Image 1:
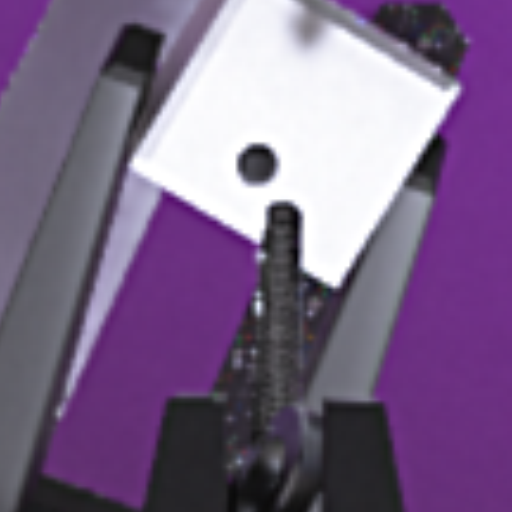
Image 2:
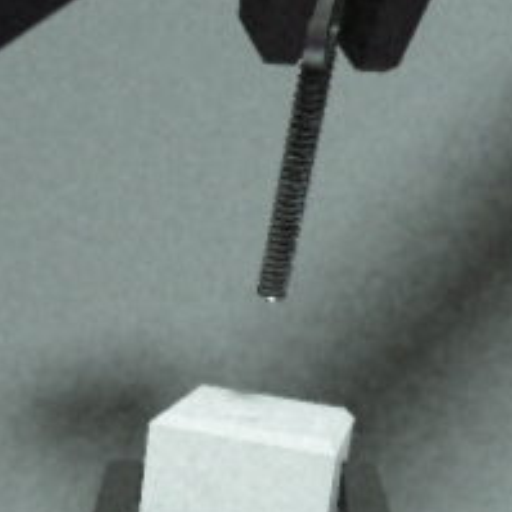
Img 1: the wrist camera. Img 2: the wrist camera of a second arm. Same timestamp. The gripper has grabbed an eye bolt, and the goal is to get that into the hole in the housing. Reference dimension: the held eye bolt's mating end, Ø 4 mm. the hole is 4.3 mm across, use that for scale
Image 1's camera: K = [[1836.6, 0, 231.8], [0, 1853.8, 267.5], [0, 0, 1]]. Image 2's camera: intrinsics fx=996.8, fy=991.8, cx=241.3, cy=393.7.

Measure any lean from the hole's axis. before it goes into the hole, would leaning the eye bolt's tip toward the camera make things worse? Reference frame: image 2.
no
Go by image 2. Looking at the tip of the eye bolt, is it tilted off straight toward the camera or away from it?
Away
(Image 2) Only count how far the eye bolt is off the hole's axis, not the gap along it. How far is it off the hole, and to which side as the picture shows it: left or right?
1.6 mm to the right
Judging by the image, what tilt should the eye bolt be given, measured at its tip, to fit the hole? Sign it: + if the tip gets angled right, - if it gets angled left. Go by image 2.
3°
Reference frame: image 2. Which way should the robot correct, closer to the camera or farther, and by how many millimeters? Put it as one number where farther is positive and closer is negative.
+1.3 mm
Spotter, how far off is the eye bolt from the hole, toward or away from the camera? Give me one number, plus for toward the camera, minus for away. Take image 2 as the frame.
+1.3 mm
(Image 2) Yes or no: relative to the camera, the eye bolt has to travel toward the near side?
No
